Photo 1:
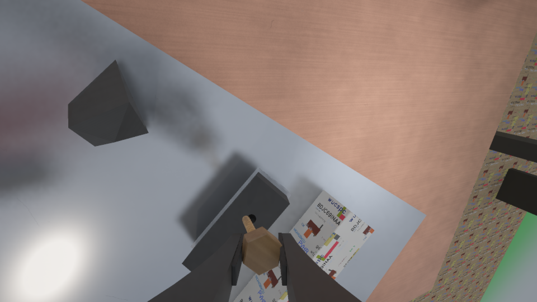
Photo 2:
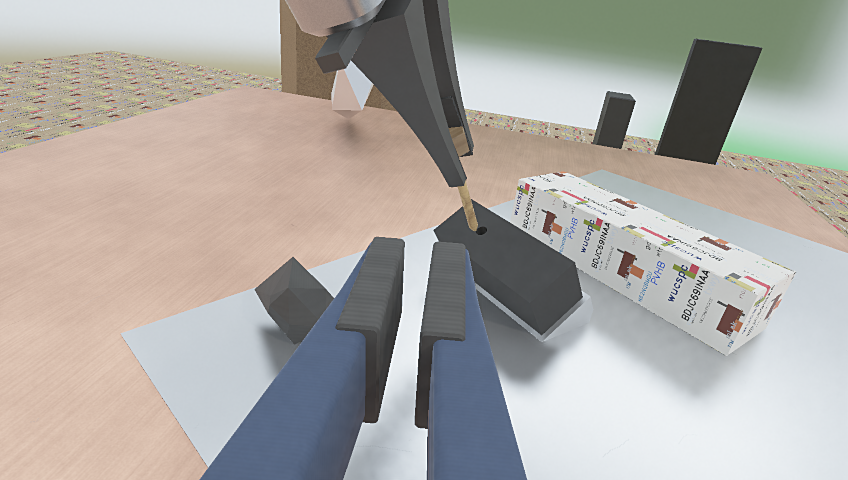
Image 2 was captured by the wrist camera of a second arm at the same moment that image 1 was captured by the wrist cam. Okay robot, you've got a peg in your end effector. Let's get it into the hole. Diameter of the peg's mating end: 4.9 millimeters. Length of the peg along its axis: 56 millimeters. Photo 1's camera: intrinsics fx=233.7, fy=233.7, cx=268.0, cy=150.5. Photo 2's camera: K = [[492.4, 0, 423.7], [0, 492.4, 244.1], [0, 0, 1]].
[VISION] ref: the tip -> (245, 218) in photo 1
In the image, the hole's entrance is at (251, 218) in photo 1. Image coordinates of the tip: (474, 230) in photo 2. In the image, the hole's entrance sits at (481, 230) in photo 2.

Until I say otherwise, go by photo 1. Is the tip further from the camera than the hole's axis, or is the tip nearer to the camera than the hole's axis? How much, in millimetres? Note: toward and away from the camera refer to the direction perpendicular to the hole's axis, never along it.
nearer, 0.7 mm
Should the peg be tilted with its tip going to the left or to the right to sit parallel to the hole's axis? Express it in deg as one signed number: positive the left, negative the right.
-13
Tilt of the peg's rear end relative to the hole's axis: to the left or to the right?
right
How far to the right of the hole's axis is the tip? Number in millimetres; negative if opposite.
-4.2
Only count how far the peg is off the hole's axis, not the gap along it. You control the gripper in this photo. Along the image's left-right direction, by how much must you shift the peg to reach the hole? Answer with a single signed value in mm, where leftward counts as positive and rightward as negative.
-4.2 mm
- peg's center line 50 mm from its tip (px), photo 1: (260, 249)
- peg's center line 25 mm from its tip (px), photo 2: (463, 189)
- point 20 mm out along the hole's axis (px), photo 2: (471, 205)
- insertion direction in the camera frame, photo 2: [0.35, 0.65, 0.68]
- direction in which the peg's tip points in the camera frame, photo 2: [0.29, 0.81, 0.52]
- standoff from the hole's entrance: 4.9 mm
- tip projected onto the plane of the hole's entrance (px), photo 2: (477, 236)
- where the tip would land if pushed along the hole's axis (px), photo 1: (245, 216)
